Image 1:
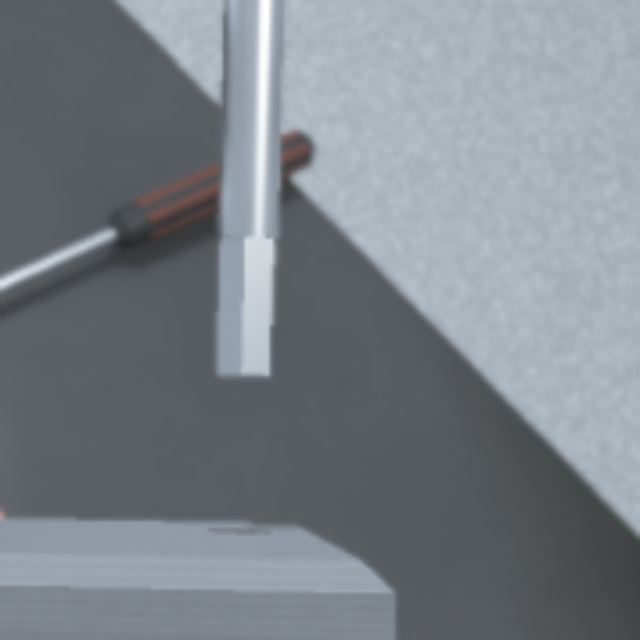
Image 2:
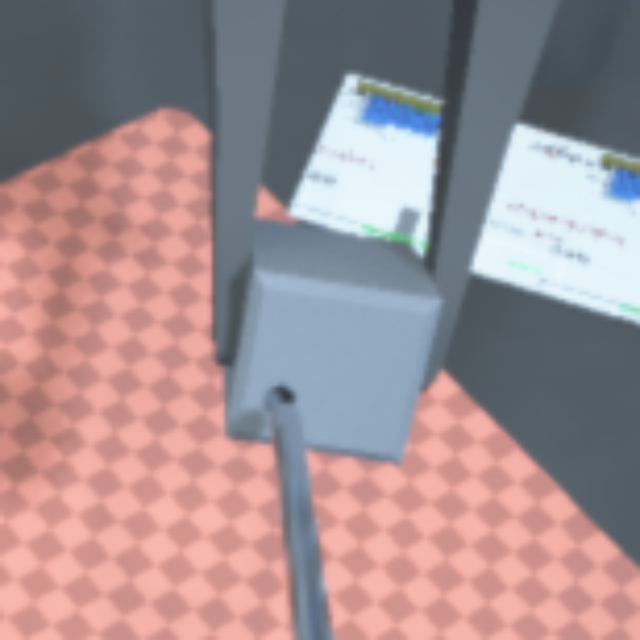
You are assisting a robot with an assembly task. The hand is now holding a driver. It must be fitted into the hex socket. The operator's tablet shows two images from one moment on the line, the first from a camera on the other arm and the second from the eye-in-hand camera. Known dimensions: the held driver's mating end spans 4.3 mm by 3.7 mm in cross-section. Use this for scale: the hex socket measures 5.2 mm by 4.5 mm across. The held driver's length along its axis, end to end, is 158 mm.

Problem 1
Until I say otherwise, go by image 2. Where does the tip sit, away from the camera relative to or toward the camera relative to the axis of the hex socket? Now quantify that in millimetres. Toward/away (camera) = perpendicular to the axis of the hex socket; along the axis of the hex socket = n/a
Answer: 1.2 mm toward
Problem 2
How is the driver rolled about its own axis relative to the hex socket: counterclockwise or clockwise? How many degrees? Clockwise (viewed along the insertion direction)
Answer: Can't tell exactly from this view: somewhere between 37 deg clockwise and 5 deg clockwise. I'd look again from closer, or from another side.
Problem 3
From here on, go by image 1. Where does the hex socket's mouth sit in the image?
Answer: [239, 530]
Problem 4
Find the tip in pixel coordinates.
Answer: [243, 378]
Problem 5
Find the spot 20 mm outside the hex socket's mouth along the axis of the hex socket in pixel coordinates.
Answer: [246, 259]
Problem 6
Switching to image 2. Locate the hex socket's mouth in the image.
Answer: [279, 401]
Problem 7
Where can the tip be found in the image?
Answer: [285, 416]
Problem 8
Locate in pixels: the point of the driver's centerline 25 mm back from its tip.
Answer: [292, 476]
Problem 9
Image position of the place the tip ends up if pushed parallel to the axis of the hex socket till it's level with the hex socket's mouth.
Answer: [282, 392]
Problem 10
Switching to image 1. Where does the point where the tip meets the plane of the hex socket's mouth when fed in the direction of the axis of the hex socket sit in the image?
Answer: [239, 532]
